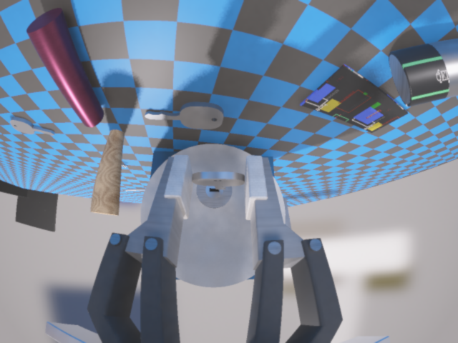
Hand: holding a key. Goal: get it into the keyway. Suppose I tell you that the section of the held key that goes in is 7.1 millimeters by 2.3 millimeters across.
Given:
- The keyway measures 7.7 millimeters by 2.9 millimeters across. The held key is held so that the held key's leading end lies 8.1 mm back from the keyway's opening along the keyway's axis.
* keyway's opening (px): [214, 190]
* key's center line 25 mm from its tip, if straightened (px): [225, 180]
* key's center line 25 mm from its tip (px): [219, 183]

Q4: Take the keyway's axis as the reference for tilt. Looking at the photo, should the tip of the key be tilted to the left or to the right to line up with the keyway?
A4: To the left.

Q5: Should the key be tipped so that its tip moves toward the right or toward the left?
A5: Its tip should move toward the left.

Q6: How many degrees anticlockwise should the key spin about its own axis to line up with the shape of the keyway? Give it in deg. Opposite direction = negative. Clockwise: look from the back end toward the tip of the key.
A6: 0.0
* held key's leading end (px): [221, 188]
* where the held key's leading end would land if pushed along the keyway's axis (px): [220, 190]
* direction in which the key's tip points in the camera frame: [0.00, 0.19, 0.98]
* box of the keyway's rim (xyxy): [209, 188, 219, 192]

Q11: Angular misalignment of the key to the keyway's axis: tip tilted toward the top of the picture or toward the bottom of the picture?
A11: up

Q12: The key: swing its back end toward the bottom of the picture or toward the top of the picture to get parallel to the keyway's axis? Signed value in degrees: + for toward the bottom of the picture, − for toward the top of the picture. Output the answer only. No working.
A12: -4.5
